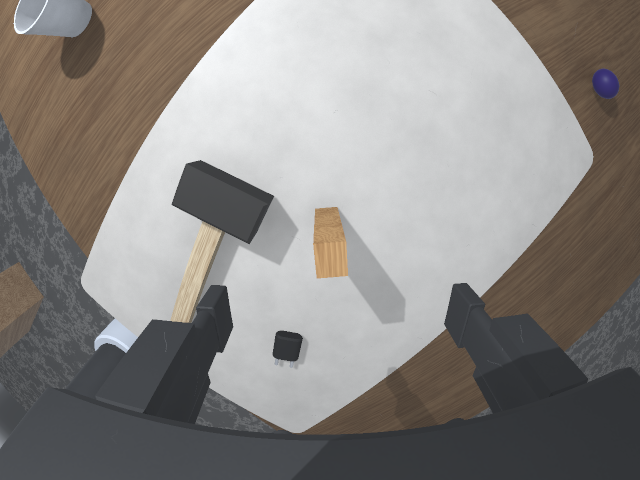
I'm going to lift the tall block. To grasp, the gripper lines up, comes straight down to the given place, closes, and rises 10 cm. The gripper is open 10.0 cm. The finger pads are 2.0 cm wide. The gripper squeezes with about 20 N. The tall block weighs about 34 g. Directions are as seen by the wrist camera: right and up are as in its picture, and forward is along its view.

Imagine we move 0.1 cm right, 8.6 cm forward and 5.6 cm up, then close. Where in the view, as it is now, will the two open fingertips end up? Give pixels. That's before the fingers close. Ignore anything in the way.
(266, 205) and (401, 205)

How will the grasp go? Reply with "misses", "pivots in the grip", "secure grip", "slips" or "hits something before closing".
misses

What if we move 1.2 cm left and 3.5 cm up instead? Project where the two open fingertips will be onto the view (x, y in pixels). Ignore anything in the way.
(204, 229) and (426, 229)

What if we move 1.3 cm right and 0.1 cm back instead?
(258, 308) and (472, 303)

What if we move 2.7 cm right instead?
(288, 308) and (494, 300)

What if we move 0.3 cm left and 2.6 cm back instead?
(202, 321) and (468, 318)

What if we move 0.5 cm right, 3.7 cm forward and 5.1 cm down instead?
(261, 375) and (424, 371)

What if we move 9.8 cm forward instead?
(267, 279) and (396, 278)

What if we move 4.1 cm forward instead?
(250, 292) and (420, 290)

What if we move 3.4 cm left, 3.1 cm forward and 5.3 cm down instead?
(198, 376) and (363, 382)
